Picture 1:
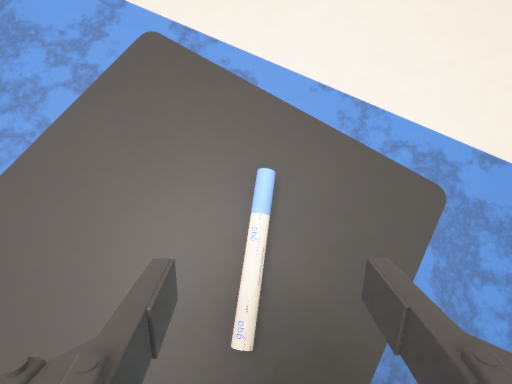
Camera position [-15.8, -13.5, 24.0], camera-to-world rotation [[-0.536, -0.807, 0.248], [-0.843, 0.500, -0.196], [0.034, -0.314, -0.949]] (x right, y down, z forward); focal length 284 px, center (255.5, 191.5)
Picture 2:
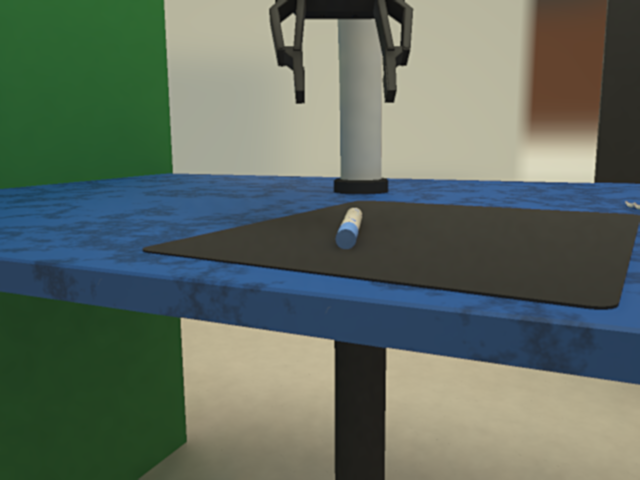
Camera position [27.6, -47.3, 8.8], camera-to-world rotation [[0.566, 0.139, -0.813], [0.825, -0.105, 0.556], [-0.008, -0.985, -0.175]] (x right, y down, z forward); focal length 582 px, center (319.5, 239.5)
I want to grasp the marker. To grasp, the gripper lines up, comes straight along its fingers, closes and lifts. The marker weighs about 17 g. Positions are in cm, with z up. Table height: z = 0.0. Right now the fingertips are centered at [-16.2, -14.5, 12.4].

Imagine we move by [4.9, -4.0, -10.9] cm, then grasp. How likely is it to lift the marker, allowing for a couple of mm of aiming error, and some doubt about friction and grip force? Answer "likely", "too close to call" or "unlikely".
likely

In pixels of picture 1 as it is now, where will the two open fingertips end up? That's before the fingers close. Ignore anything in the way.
[223, 202] and [312, 202]

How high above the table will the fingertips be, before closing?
1.5 cm
